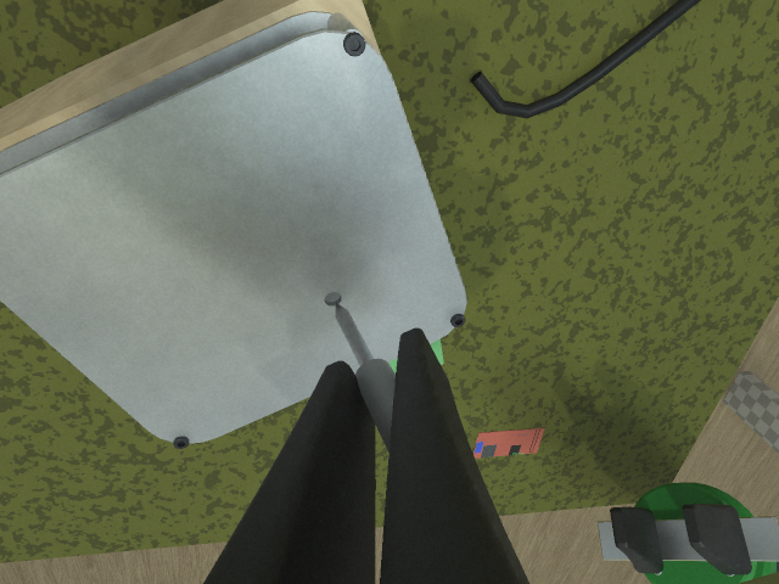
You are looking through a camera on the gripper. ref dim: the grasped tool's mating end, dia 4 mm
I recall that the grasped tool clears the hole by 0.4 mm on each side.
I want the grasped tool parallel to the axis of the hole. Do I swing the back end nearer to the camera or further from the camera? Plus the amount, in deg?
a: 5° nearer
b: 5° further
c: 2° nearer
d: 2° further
b

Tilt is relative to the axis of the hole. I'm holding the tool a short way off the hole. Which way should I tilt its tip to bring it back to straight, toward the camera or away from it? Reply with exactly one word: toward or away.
toward

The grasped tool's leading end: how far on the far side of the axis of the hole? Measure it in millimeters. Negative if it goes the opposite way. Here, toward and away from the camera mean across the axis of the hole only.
2

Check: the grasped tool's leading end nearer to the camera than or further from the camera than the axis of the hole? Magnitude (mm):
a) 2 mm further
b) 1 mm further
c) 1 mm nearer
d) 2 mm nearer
a
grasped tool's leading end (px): (336, 304)
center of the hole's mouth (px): (333, 299)
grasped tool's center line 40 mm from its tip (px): (382, 392)
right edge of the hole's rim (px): (341, 297)
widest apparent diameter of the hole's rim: 17 px
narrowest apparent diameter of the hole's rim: 14 px
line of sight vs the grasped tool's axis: 34°
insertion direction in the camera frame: [-0.23, -0.58, 0.78]
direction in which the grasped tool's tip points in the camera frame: [-0.34, -0.48, 0.81]
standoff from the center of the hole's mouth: 0 mm
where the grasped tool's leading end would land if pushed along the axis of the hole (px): (336, 303)
